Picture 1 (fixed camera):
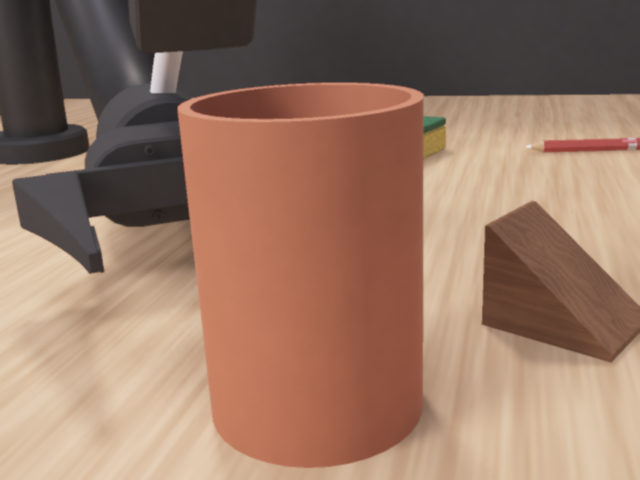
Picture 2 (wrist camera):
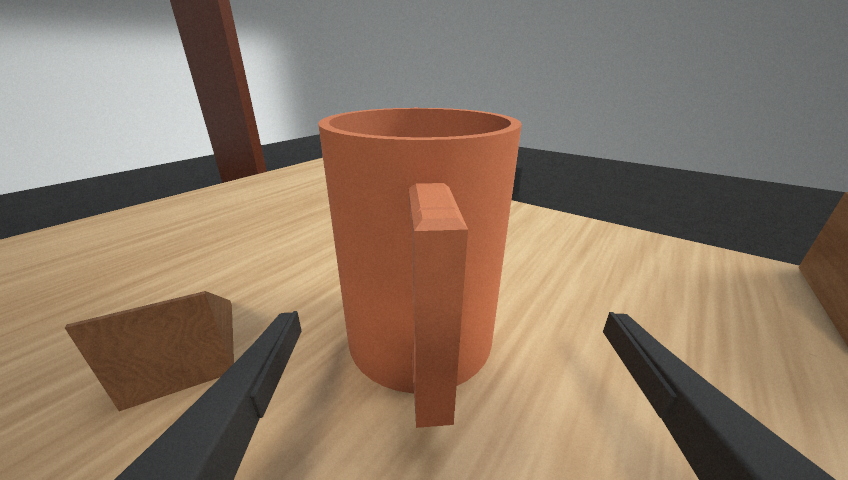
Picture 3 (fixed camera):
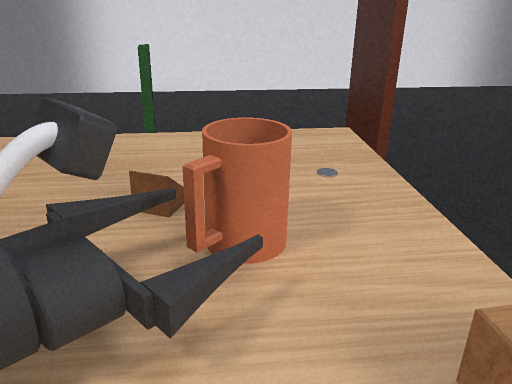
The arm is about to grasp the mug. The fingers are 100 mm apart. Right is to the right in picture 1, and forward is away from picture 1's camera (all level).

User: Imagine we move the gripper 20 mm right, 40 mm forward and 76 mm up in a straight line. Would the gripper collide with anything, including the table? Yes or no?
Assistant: No
